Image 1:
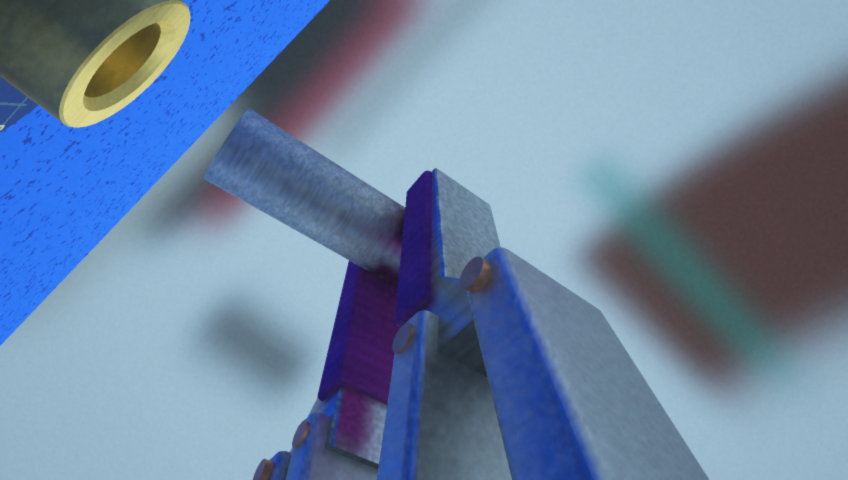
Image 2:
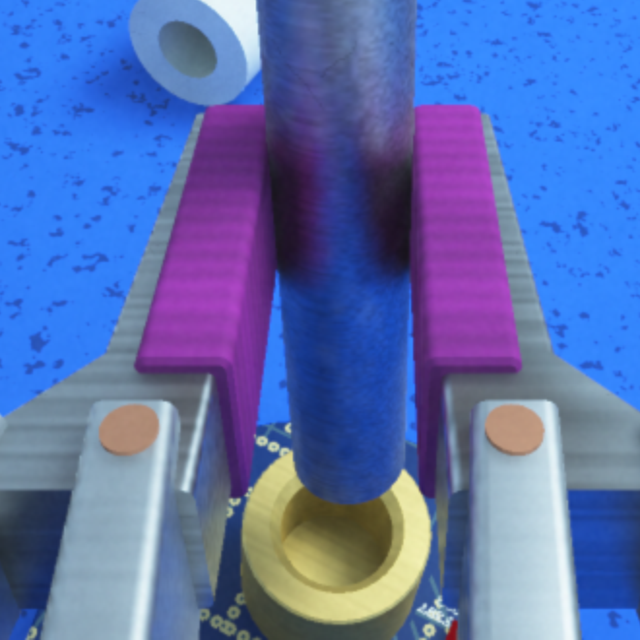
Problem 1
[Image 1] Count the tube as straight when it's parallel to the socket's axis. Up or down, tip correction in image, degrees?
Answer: Up 9.5°
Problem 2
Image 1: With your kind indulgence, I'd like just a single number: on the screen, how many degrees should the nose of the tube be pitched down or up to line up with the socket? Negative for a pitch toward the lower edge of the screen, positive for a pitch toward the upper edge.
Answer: +9.5°
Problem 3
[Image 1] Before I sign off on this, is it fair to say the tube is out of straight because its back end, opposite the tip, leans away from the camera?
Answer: Yes
